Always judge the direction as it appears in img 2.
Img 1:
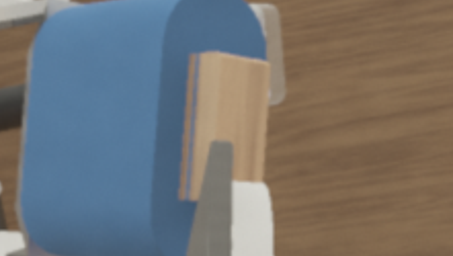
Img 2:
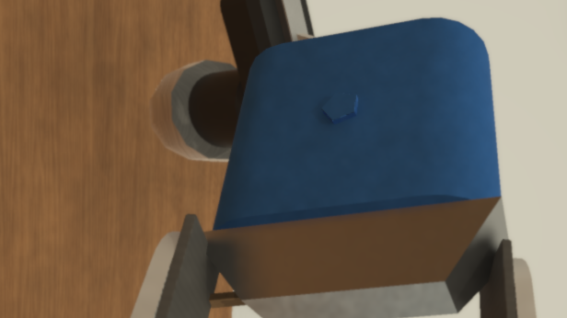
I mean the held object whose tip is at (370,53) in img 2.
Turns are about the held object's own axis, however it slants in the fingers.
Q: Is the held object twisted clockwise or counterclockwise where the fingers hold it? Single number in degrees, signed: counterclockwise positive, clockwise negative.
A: 19
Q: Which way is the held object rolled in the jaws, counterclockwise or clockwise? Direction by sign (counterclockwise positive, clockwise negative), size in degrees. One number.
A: 19
